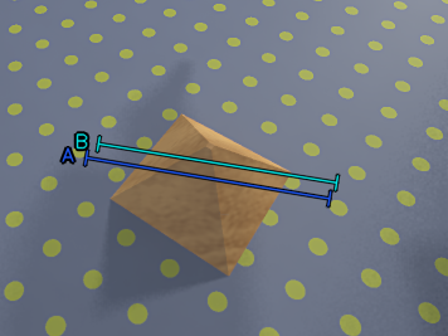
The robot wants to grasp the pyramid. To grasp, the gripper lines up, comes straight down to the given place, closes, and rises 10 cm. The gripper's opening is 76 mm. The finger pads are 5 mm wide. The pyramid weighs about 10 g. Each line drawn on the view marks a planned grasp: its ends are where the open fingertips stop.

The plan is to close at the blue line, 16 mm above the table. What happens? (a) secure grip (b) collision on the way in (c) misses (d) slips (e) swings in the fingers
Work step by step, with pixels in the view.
Open fingertips: (86, 157) and (329, 198)
Way in: clear.
The fingers overlap it by 5 mm from their tips.
They meet a corner or a slope.
That's too steep for friction to hold.
Answer: d
